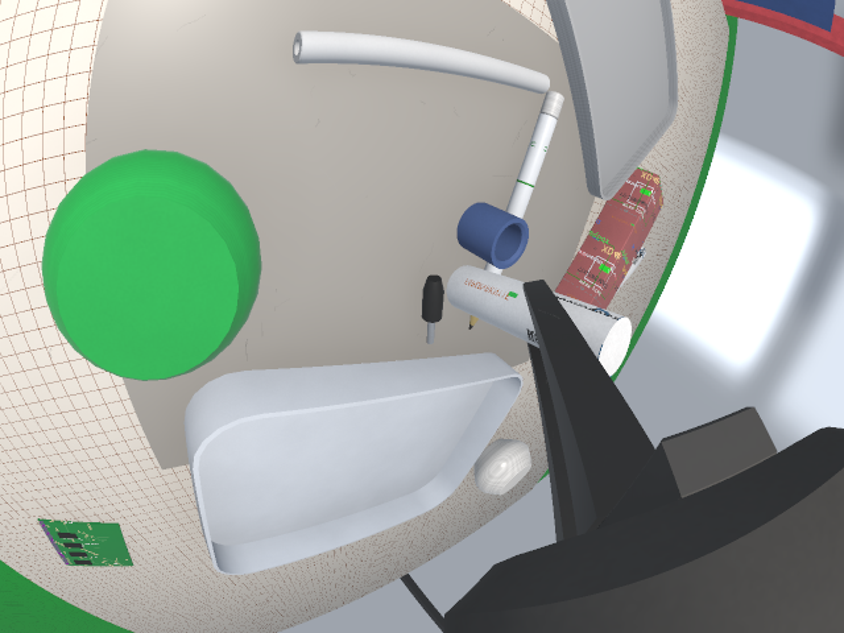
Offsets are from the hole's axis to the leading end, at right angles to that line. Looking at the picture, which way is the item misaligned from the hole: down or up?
Down

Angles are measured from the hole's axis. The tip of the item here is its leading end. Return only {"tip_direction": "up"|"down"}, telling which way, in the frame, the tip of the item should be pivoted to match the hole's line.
{"tip_direction": "up"}

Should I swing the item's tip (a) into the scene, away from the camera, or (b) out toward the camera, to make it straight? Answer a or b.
b

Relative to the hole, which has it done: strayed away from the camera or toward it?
toward

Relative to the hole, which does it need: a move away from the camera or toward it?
away
